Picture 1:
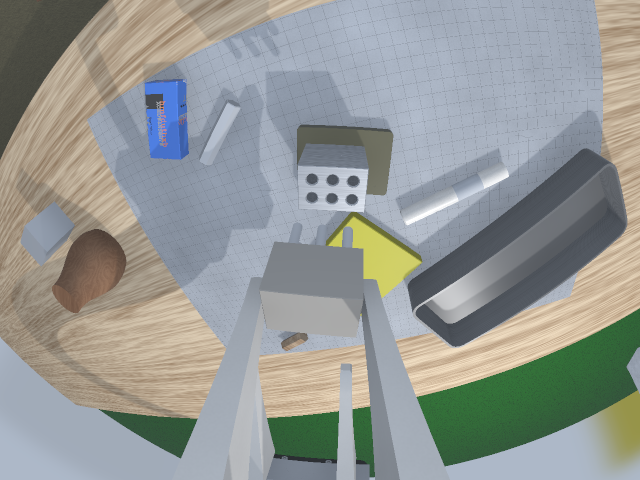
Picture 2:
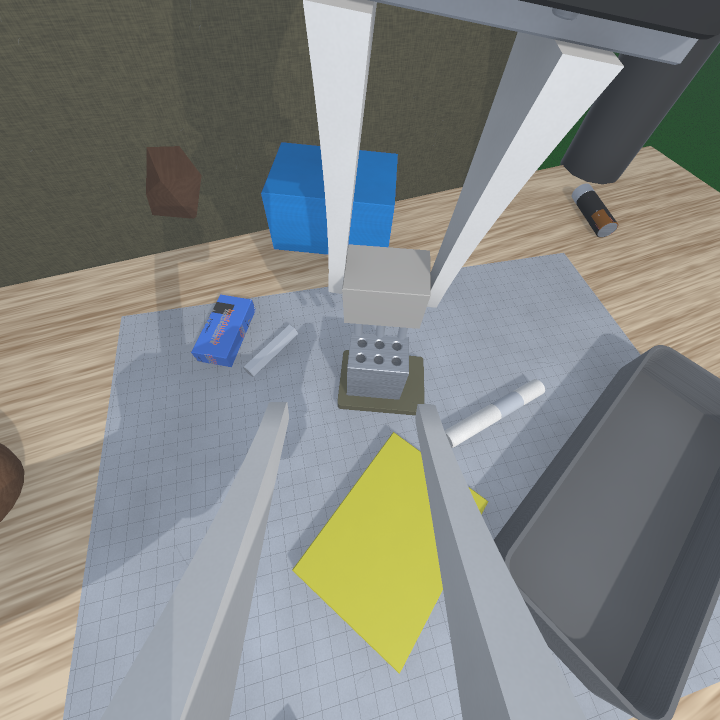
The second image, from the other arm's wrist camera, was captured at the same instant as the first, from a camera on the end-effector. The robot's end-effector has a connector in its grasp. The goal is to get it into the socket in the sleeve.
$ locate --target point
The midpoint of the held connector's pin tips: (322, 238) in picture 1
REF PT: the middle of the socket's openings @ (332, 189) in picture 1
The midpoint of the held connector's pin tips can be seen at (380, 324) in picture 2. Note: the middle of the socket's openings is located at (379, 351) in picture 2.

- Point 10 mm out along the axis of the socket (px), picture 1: (331, 197)
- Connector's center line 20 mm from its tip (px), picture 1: (318, 266)
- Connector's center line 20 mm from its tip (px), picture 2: (383, 304)
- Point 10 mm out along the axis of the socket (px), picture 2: (380, 343)
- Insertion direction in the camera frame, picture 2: [-0.05, 0.50, 0.86]
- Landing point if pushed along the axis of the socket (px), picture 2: (374, 360)
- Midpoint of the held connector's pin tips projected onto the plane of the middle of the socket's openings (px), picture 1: (326, 200)
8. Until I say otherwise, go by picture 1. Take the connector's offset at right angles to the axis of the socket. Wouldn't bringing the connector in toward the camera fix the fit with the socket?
Yes
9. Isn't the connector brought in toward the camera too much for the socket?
No
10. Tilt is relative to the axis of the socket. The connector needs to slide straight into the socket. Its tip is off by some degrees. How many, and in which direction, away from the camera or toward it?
5 degrees, toward the camera.
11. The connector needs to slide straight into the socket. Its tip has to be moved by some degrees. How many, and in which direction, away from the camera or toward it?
5 degrees, away from the camera.
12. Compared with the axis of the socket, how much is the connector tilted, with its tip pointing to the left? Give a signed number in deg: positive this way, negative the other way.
-1
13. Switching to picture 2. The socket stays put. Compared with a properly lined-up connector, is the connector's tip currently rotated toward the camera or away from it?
The tip is rotated 5° away from the camera.
